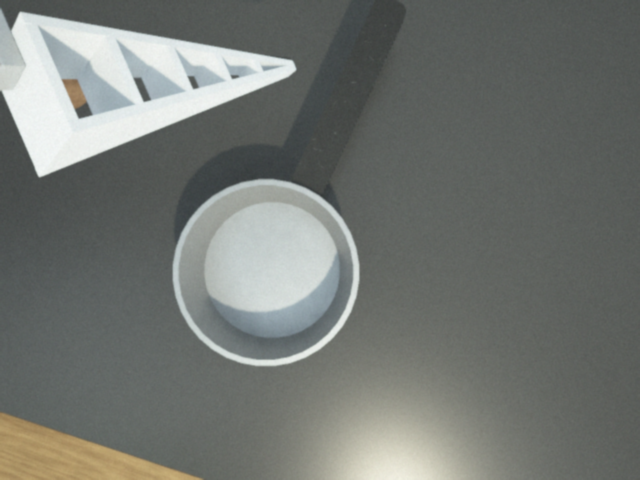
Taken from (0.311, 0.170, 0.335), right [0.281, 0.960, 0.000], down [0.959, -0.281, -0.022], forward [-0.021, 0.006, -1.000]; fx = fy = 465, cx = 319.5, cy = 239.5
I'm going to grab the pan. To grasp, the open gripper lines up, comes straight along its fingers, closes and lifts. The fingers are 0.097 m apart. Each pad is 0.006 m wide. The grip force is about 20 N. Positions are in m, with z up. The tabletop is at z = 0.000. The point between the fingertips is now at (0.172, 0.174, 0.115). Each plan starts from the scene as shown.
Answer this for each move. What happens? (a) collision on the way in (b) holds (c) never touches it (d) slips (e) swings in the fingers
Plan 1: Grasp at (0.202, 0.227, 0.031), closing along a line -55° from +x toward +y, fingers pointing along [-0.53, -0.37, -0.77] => a
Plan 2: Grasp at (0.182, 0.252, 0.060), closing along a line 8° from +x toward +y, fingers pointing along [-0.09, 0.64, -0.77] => c
